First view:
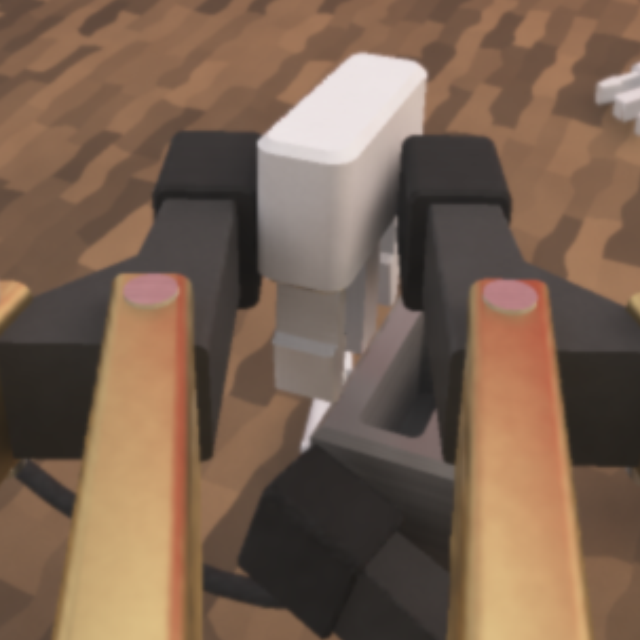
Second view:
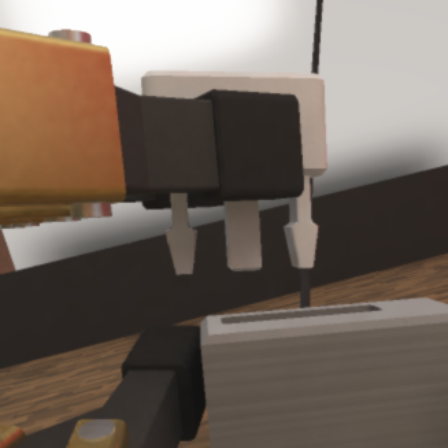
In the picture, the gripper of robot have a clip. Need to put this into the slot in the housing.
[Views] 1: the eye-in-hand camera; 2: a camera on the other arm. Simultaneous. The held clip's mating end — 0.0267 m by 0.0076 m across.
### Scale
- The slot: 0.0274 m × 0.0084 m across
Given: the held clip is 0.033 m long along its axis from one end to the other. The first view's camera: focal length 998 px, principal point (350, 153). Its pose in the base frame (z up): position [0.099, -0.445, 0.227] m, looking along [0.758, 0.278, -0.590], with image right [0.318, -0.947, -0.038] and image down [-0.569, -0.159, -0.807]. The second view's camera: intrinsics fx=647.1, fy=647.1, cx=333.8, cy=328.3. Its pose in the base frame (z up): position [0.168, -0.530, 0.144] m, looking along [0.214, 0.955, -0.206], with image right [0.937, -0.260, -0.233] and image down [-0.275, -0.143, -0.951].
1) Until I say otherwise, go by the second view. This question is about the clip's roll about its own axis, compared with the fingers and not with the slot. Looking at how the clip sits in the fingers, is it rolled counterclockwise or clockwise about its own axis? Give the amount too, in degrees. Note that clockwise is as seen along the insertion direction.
Clockwise, 20 degrees

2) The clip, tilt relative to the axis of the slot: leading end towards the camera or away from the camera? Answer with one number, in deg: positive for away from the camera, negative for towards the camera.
0

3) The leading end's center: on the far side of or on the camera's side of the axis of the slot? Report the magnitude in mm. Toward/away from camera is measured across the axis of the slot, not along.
Far side, 7.6 mm

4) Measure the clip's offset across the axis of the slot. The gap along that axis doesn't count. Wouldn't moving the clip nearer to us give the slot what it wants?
Yes

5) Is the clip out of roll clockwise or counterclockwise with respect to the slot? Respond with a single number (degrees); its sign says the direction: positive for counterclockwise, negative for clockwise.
2

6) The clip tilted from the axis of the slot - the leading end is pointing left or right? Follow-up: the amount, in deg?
Left, 1 degree
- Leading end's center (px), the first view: (340, 339)
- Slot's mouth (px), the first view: (422, 366)
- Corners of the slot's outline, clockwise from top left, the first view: (425, 304), (480, 318), (419, 440), (355, 421)
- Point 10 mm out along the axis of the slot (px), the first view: (426, 304)
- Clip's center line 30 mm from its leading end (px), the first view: (348, 121)
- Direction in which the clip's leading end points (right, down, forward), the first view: [-0.04, 0.90, 0.43]
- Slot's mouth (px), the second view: (301, 314)
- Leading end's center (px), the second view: (244, 269)
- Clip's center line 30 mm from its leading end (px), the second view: (234, 95)
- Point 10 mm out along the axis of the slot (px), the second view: (297, 255)
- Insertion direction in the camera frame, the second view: [0.06, 0.98, 0.16]
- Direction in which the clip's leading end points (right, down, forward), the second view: [0.03, 0.99, 0.17]
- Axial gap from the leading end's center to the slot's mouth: 7.8 mm
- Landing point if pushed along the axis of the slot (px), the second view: (247, 312)
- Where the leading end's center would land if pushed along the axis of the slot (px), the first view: (339, 387)
